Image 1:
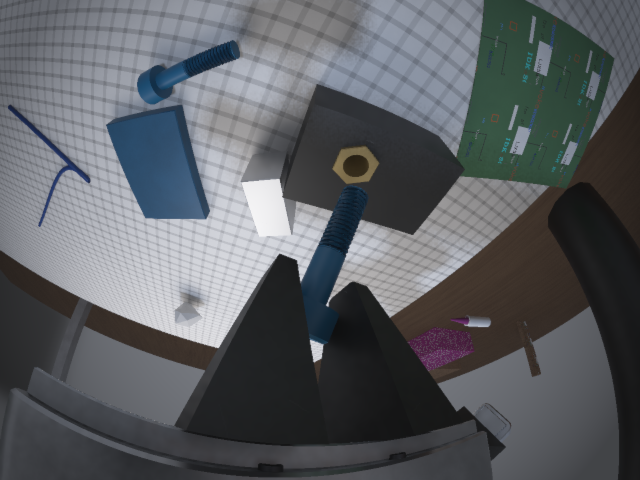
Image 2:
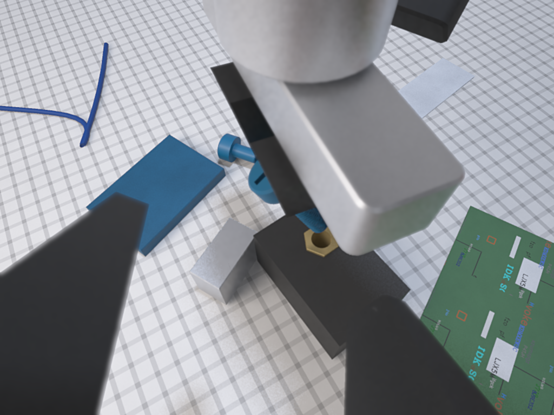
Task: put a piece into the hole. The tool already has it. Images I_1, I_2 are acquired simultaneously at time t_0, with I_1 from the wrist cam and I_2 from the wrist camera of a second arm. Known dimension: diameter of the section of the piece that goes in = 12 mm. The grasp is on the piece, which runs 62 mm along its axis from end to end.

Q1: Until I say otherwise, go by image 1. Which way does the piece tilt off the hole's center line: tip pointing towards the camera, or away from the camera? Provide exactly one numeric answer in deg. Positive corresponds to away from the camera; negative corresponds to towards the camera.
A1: -12
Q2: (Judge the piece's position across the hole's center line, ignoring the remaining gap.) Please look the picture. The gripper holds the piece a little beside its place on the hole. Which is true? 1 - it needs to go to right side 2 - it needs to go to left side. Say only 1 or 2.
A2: 1
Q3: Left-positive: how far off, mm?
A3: 2.2 mm
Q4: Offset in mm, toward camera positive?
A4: -1.3 mm
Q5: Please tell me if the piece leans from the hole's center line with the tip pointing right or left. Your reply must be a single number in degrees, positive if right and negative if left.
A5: 25
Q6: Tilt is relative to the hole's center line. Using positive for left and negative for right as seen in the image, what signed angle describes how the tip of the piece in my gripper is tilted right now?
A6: -25°
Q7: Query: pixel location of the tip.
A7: (355, 194)
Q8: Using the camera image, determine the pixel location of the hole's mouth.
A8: (356, 166)
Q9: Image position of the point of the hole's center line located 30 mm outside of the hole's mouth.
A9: (363, 204)
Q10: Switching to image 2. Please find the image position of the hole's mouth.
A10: (321, 239)
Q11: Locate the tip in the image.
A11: (319, 224)
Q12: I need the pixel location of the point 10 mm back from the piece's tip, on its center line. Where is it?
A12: (312, 217)
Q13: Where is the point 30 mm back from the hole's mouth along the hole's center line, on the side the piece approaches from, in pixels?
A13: (325, 215)
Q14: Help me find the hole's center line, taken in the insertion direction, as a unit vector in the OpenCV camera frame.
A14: [0.03, 0.51, 0.86]
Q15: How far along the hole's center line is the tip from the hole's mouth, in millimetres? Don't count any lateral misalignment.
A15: 20.6 mm
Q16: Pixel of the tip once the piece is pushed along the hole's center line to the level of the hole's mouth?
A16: (317, 239)
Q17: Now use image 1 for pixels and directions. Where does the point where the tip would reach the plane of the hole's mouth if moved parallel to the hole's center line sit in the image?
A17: (351, 169)
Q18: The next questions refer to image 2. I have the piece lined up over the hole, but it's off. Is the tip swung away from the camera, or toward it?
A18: Away from the camera.
